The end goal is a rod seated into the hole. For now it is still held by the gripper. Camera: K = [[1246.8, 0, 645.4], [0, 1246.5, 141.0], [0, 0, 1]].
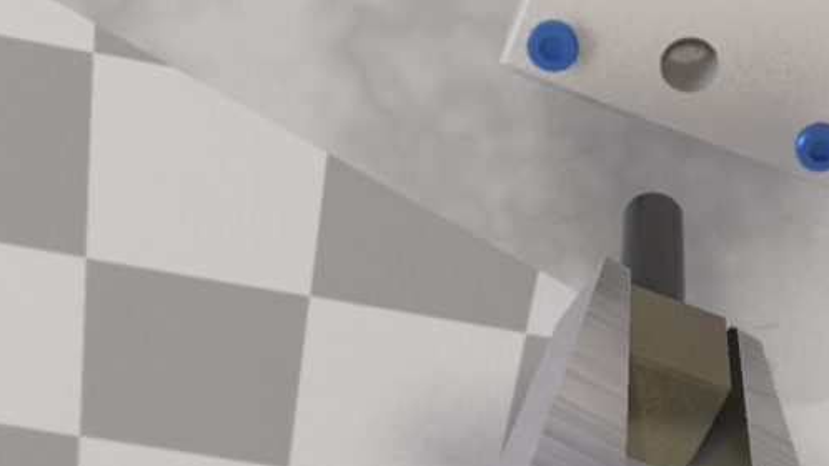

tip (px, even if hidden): (653, 215)
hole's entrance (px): (689, 65)
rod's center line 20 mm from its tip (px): (651, 312)
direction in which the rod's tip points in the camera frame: [0.01, -0.44, 0.90]
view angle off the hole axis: 21 degrees
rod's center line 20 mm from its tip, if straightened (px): (657, 307)
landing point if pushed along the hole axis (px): (649, 130)

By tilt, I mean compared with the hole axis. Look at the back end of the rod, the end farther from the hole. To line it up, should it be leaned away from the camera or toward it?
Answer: Toward it

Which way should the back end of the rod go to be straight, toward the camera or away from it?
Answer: Toward the camera, by 2°.

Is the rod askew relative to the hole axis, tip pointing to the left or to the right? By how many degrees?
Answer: 2 degrees right

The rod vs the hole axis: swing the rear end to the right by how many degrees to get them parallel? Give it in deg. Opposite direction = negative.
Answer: 2

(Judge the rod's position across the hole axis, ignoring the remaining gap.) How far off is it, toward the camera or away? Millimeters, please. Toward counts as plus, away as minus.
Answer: -9 mm

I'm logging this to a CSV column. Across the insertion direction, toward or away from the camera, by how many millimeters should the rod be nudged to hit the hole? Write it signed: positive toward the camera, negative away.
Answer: 9
